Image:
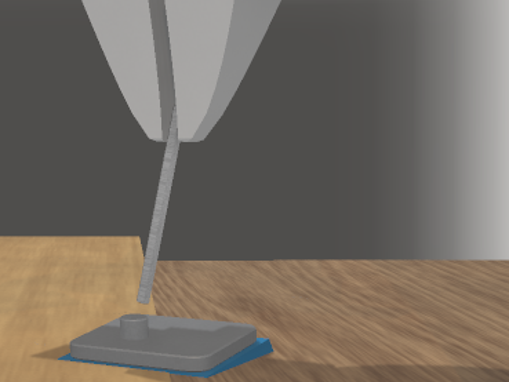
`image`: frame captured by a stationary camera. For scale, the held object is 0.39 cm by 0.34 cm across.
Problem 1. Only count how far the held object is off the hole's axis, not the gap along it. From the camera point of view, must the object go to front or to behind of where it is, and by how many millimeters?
To front, 10.1 mm
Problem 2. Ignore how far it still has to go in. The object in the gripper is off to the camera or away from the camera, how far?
Away from the camera, 10.1 mm.
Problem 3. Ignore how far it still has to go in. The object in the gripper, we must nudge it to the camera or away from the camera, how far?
To the camera, 10.1 mm.
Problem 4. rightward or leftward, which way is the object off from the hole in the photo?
rightward
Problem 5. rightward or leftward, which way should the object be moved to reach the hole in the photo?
leftward
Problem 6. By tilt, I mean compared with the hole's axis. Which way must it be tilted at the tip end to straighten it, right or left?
right
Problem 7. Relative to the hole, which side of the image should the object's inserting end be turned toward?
Right
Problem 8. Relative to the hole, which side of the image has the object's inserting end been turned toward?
Left
